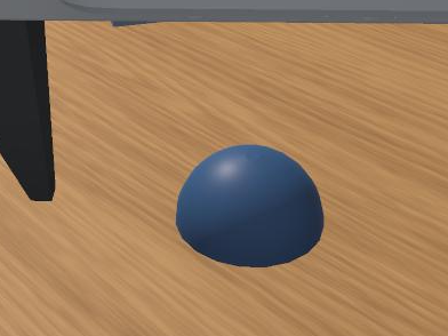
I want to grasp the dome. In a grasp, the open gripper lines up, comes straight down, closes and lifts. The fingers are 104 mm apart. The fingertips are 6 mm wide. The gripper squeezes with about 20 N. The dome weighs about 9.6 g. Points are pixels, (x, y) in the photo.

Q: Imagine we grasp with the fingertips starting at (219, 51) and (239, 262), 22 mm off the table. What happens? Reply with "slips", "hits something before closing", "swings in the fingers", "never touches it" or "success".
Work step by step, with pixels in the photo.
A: Way in: clear.
Between the pads: nothing. They close 3 mm short of it.
Answer: never touches it
